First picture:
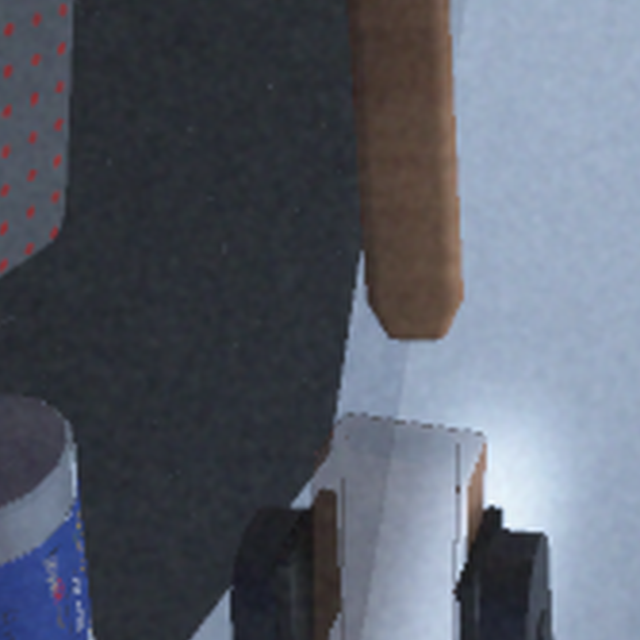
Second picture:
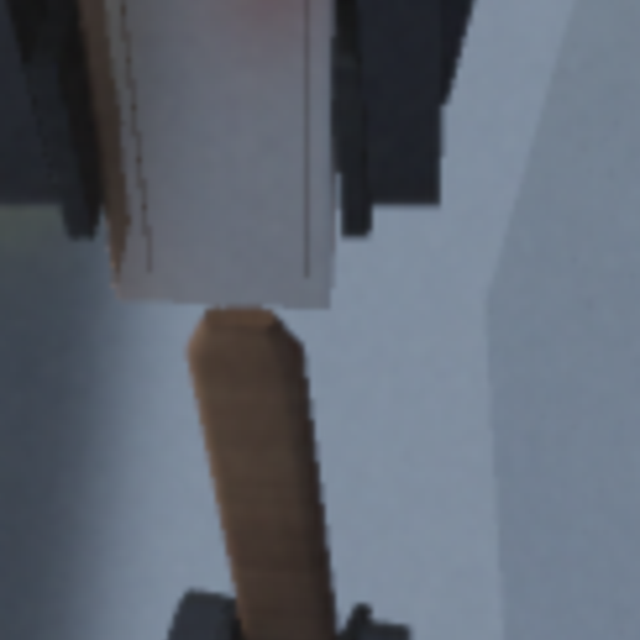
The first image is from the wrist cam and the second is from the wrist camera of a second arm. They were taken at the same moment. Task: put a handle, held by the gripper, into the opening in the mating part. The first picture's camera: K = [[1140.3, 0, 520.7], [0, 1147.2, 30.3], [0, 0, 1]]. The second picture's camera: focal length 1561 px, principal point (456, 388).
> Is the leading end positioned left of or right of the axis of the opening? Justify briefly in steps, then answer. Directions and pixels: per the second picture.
Leading end at (239, 316), opening at (228, 265)
Gap along the axis ≈ 9.9 mm
Pushed straight in, it lands at (235, 226)
Its miss has a component of 8.4 px right
Scale that way ≈ 13.0 px/mm
Offset = 8.4 / 13.0 = 0.6 mm
Answer: right
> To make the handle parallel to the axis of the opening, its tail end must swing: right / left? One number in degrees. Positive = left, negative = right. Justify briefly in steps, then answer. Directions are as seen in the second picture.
Leading end at (239, 316)
30 mm back along its center line: (275, 537)
If it were straight, that would be at (250, 536)
The difference has a component of 24.6 px right
At about 10.36 px/mm, that's 24.6 / 10.36 = 2.4 mm
Its tail end leans asin(2.4 / 30) = 5° that way, so its leading end points left
Answer: +5
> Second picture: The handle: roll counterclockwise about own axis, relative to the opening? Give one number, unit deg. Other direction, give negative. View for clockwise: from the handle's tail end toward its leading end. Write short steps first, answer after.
Across its leading end, its midline runs from (203, 313) to (275, 318)
Matched to the opening, that would run from (203, 316) to (276, 315)
So it's rolled about 6° counterclockwise
Answer: +6
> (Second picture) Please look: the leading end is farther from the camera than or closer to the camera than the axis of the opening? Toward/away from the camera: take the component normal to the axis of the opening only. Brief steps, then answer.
The second picture: leading end at (239, 316), opening at (228, 265)
The first picture: leading end at (416, 335), opening at (402, 444)
Let g be the gap along the axis, d the offset away from the second picture's camera, and s the offset to the right in the second picture
s ≈ 0.6 mm
In the second picture it looks 4.2 mm out along the axis: 0.74 g - 0.68 d = 4.2
In the first picture it looks 10.7 mm out along the axis: 0.85 g + 0.48 d + 0.21 s = 10.7
Solving: g = 9.9 mm, d = 4.6 mm
Answer: farther
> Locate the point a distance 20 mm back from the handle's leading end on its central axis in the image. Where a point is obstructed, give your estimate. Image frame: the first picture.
(406, 150)
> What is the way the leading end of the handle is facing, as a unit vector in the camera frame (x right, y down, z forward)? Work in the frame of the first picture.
[0.03, 0.98, 0.19]
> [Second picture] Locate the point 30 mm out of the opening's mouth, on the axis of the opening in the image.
(242, 509)
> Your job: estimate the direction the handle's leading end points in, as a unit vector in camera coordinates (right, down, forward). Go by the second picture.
[-0.02, -0.68, -0.73]
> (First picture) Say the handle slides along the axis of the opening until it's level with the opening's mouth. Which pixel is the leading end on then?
(414, 421)
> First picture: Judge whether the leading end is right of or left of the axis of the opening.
right
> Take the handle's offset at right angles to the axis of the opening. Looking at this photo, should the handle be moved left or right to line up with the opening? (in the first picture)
It should be moved left.
